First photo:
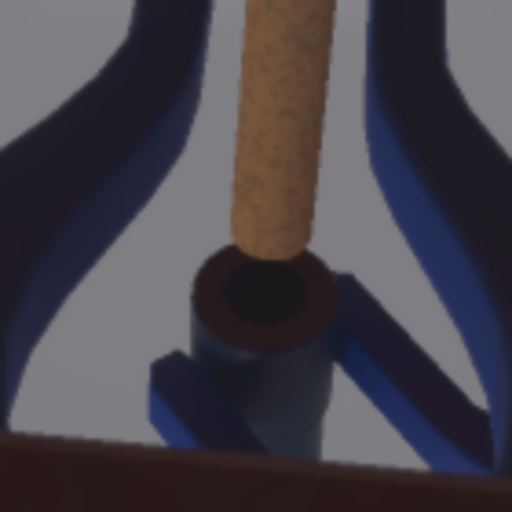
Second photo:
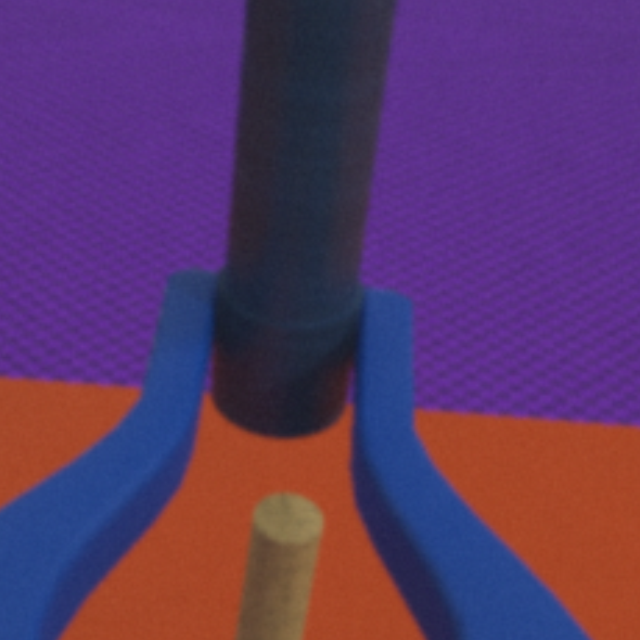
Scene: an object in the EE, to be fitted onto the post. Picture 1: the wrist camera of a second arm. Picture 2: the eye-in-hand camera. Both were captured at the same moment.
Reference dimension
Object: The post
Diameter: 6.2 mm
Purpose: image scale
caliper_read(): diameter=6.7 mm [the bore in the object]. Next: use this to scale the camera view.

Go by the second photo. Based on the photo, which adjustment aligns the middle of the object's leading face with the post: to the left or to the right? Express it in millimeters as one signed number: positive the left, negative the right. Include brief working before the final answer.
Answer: Leading end at [278, 396], post at [288, 517]
Gap along the axis ≈ 11.0 mm
Pushed straight on, it lands at [264, 491]
Its miss has a component of 28.1 px to the left
Scale that way ≈ 11.32 px/mm
Offset = 28.1 / 11.32 = 2.5 mm
Final answer: -2.5
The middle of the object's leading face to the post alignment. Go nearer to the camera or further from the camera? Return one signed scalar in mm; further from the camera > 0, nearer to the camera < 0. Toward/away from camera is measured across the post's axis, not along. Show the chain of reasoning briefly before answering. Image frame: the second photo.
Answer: The second photo: leading end at [278, 396], post at [288, 517]
The first photo: leading end at [265, 291], post at [271, 229]
Let g be the gap along the axis, d the offset away from the second photo's camera, and s the offset to the right in the second photo
s ≈ -2.5 mm
In the second photo it looks 9.9 mm out along the axis: 0.73 g + 0.69 d + 0.01 s = 9.9
In the first photo it looks 4.9 mm out along the axis: 0.69 g - 0.54 d + 0.48 s = 4.9
Solving: g = 11.0 mm, d = 2.8 mm
Final answer: -2.8
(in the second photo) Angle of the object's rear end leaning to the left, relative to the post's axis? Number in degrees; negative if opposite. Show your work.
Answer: Leading end at [278, 396]
30 mm back along its center line: [312, 82]
If it were straight, that would be at [326, 84]
The difference has a component of 13.8 px to the left
At about 13.43 px/mm, that's 13.8 / 13.43 = 1.0 mm
Its rear end leans asin(1.0 / 30) = 2° that way, so its leading end points to the right
Final answer: 2
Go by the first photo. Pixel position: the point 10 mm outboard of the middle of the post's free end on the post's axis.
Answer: [263, 319]
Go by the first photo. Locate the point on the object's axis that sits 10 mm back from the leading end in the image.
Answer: [261, 373]
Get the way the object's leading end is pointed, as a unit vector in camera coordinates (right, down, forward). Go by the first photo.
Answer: [0.04, -0.81, -0.58]
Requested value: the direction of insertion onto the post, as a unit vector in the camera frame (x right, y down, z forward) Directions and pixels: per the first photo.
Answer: [0.07, -0.83, -0.56]
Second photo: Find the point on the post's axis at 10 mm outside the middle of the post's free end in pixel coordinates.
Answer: [302, 430]
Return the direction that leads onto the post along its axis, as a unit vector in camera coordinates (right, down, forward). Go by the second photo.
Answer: [-0.11, 0.84, 0.53]
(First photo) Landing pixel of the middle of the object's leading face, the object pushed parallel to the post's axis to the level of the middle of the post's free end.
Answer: [274, 193]
